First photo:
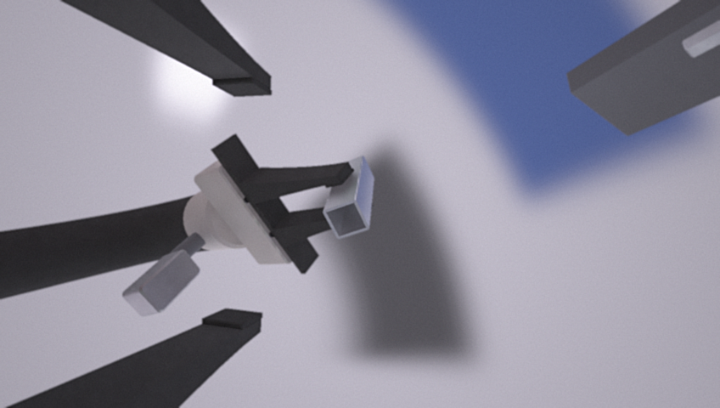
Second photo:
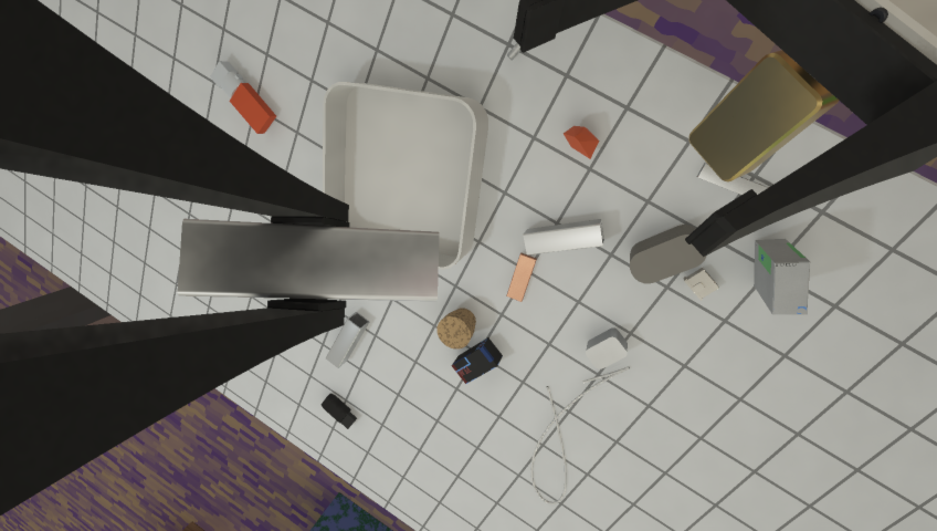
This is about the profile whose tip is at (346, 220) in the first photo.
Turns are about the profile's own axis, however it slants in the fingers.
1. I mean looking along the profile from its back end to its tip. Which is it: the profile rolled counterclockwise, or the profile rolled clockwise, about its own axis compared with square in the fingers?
Counterclockwise

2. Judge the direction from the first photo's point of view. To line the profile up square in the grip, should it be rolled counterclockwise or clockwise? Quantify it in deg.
4 degrees counterclockwise

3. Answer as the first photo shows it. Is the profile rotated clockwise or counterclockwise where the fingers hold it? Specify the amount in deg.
4 degrees clockwise
